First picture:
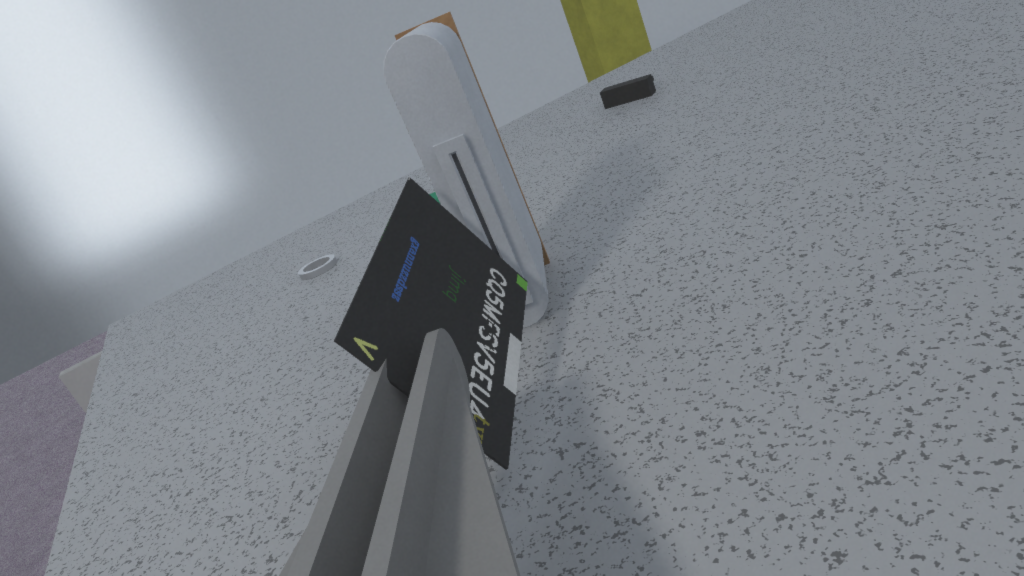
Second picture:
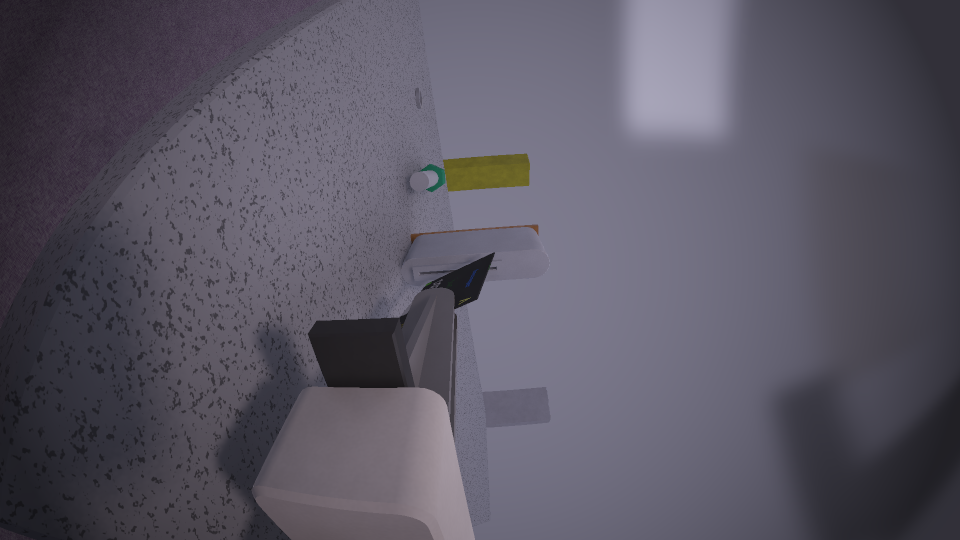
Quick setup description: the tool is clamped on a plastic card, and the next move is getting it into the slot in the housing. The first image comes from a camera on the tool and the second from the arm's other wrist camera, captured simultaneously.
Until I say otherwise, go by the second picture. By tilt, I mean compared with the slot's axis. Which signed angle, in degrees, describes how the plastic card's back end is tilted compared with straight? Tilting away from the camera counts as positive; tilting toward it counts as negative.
-6°
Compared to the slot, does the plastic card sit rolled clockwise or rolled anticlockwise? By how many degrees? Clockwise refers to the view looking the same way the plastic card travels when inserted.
23° anticlockwise
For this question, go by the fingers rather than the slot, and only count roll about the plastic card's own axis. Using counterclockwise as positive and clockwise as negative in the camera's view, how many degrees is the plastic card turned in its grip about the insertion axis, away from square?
+24°
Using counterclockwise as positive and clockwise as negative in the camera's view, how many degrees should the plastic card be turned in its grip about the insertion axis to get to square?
-24°
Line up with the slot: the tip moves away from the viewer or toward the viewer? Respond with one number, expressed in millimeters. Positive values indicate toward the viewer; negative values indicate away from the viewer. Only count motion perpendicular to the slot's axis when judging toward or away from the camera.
-5
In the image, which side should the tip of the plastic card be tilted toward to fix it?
Left
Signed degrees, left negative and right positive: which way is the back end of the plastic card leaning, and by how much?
-9°
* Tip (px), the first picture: [470, 231]
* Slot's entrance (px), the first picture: [485, 228]
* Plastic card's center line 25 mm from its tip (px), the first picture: [460, 271]
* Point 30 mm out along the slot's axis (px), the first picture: [482, 260]
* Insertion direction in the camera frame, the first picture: [0.00, -0.41, 0.91]
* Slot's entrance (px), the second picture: [457, 271]
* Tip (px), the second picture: [460, 268]
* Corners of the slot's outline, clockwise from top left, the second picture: [420, 272], [494, 267], [495, 269], [420, 274]
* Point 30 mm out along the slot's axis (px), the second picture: [455, 290]
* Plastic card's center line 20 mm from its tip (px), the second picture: [454, 277]
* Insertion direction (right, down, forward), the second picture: [0.00, -0.41, 0.91]
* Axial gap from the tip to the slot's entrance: 6 mm
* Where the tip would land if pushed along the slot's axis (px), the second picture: [460, 265]
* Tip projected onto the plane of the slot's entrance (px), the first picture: [470, 226]
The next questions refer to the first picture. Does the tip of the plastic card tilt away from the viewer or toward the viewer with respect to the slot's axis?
Toward
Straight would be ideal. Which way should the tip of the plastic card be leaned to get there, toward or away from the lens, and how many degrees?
Away from the lens, 10°
